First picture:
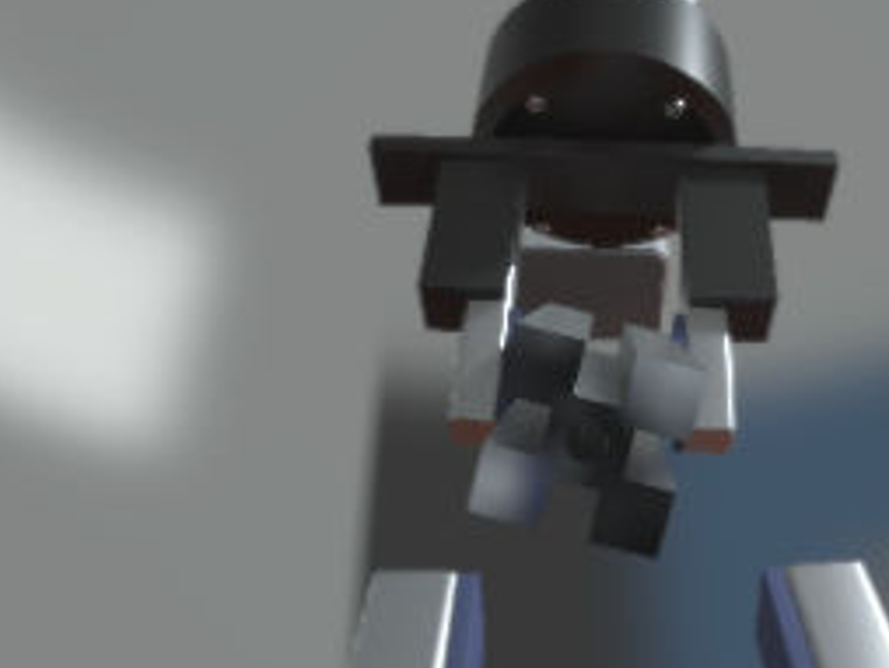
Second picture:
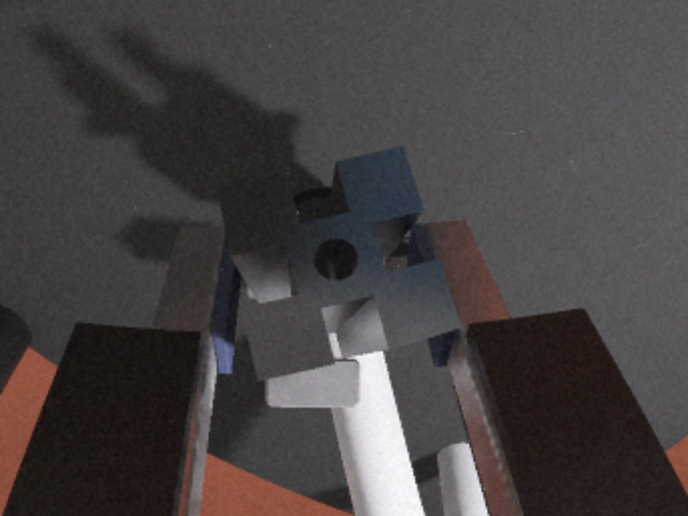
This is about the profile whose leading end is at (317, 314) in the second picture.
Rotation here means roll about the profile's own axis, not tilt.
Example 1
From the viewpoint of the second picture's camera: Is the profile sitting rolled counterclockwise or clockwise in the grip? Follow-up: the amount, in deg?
Counterclockwise, 13 degrees
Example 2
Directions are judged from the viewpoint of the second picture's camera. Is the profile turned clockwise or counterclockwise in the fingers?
Counterclockwise
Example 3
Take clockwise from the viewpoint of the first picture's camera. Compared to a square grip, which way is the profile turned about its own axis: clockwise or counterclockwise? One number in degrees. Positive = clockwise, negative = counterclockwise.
13
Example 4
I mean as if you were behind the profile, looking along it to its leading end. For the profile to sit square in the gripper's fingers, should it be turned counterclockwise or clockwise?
Clockwise
